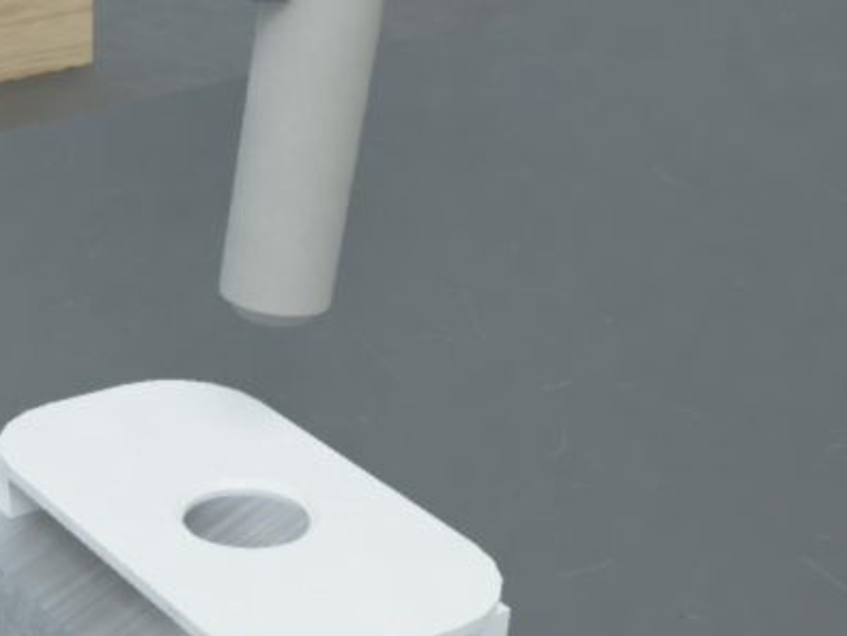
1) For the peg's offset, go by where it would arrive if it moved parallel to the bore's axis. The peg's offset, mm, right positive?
1 mm
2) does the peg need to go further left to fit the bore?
yes
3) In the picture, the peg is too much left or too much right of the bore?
Too much right
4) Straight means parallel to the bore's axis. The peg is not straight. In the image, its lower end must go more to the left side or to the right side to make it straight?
right
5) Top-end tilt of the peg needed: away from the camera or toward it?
The top end needs tilting 3° toward the camera.
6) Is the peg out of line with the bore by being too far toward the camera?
Yes
